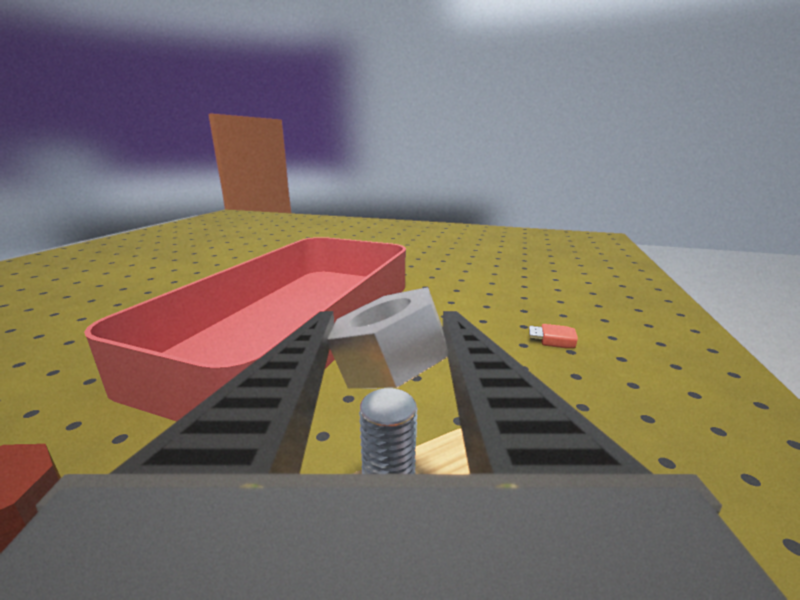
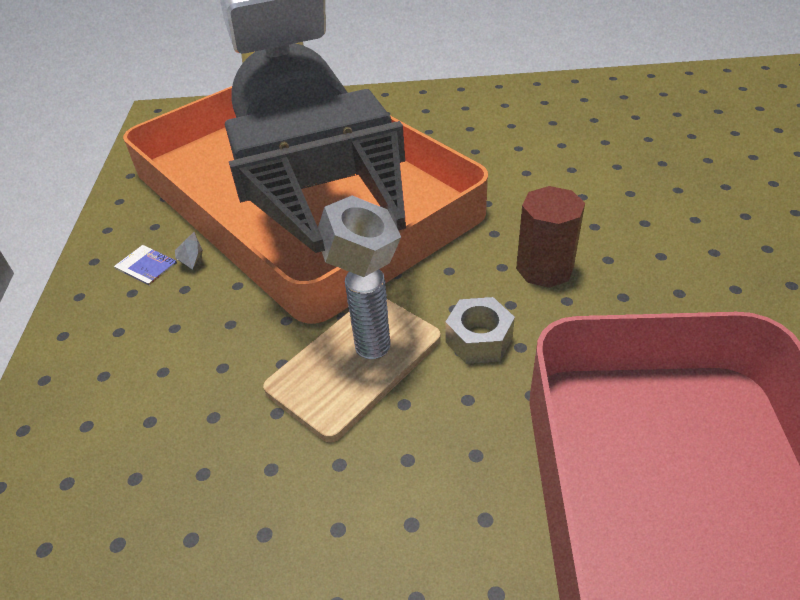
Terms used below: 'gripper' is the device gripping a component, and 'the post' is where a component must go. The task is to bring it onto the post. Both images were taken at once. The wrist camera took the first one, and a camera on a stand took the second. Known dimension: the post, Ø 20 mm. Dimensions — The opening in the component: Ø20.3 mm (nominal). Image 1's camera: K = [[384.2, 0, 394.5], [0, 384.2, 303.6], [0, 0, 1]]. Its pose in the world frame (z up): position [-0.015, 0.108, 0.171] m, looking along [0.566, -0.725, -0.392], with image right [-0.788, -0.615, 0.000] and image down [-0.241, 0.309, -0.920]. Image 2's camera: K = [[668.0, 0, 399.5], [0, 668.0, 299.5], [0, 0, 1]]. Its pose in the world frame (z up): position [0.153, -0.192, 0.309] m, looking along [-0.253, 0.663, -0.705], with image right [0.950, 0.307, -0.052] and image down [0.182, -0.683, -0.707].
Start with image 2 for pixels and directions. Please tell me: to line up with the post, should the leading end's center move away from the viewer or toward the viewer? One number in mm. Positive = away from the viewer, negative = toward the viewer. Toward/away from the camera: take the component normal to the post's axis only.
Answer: -0.6

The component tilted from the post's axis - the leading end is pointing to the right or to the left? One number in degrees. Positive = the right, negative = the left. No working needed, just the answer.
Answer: -22

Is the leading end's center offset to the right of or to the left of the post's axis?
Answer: Left

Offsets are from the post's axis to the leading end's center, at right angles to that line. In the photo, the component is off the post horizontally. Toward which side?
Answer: The left side
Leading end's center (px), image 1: [399, 360]
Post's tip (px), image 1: [388, 404]
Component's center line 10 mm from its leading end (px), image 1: [387, 332]
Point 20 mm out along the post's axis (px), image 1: [387, 353]
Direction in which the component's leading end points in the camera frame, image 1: [0.35, 0.90, 0.25]
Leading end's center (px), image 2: [352, 249]
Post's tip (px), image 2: [364, 277]
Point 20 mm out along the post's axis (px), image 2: [360, 246]
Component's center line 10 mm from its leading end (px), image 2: [358, 233]
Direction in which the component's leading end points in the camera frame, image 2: [-0.32, 0.67, 0.67]
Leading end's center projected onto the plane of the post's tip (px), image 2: [356, 277]
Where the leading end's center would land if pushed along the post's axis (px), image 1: [398, 407]

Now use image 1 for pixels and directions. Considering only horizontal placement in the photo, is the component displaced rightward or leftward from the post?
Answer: It's displaced rightward.

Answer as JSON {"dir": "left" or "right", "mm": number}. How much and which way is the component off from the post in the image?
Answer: {"dir": "right", "mm": 3.6}
